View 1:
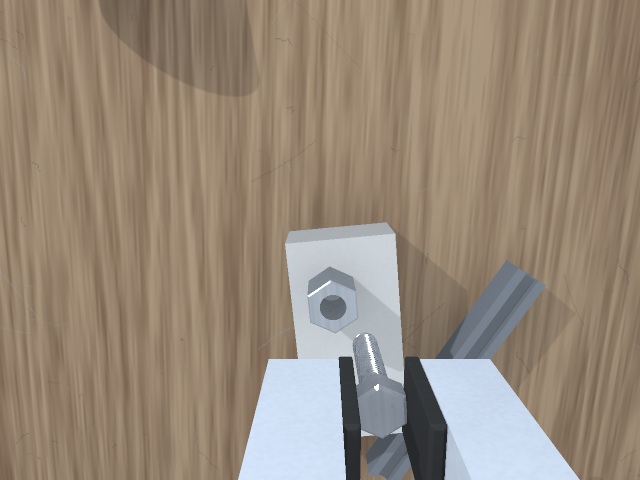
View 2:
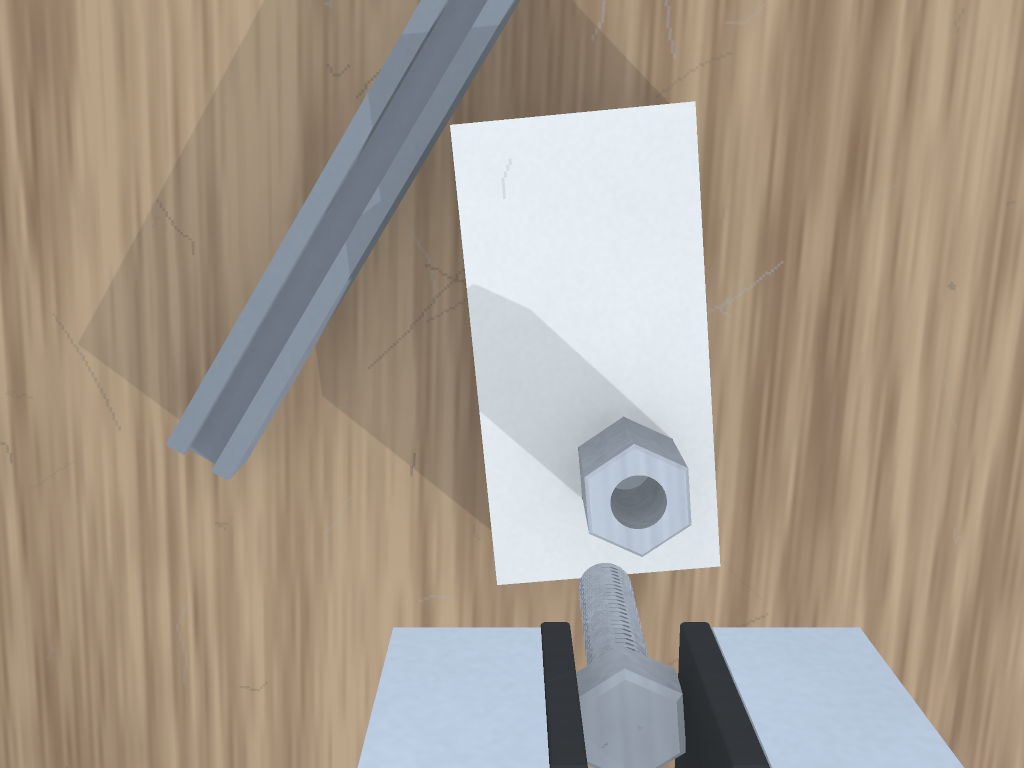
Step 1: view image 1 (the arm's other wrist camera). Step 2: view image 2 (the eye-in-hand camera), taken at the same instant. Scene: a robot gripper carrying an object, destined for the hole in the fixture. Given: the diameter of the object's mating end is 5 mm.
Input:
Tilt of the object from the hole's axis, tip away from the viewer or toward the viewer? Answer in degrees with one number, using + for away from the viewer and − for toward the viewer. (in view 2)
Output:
0
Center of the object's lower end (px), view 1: (364,343)
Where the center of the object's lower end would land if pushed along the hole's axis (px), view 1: (356,305)
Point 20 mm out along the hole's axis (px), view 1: (335,341)
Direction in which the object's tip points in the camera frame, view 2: [0.02, -0.21, 0.98]
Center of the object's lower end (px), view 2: (604,586)
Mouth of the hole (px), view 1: (333,307)
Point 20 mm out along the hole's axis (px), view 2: (661,570)
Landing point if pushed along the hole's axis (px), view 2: (588,507)
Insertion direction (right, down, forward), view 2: [0.01, -0.21, 0.98]
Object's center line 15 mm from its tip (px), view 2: (617,662)
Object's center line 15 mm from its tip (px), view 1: (373,380)
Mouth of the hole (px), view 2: (638,502)
